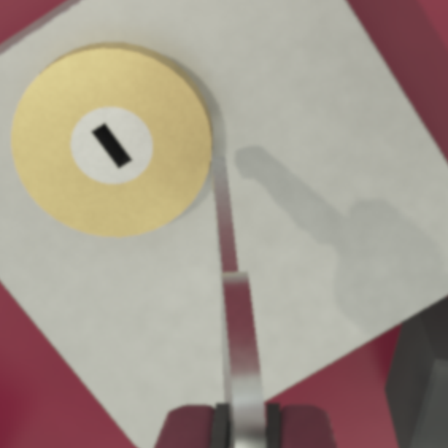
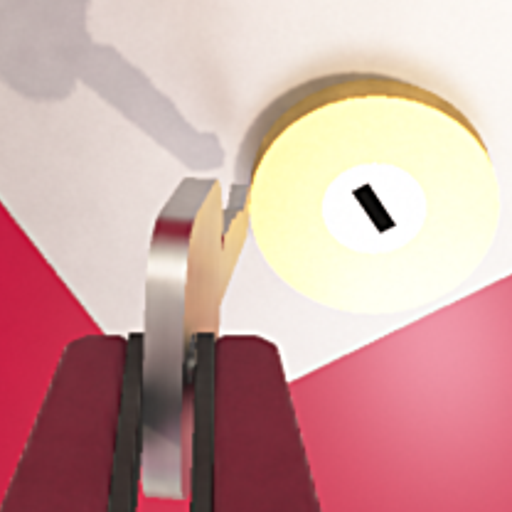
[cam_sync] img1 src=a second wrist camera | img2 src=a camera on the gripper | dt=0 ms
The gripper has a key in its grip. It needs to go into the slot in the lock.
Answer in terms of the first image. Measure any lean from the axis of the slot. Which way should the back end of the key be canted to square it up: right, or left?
It should be canted left.
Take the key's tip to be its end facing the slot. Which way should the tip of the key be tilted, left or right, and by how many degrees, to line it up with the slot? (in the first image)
Right, 10 degrees
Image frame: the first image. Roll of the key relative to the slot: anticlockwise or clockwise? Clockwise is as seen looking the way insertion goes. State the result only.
Clockwise
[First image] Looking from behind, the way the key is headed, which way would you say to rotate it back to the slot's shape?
Counterclockwise.
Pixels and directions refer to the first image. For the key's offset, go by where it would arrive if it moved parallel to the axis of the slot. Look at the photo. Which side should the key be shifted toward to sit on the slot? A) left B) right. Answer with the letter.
A
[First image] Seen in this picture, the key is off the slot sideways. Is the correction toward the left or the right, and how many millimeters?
Toward the left, 16.9 mm
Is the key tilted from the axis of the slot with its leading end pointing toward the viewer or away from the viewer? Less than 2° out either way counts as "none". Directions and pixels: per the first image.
Toward
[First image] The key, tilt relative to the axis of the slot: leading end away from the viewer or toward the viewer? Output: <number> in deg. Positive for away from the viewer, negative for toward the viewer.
-16
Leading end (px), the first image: (217, 162)
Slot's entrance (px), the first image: (111, 145)
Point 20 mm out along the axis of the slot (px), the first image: (90, 192)
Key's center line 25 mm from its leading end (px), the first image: (229, 275)
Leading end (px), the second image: (241, 201)
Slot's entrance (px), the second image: (374, 208)
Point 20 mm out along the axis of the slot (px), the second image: (388, 306)
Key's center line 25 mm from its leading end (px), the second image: (215, 260)
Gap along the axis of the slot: 2.6 mm
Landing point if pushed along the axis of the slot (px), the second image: (242, 190)
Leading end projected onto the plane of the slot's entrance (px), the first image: (218, 157)
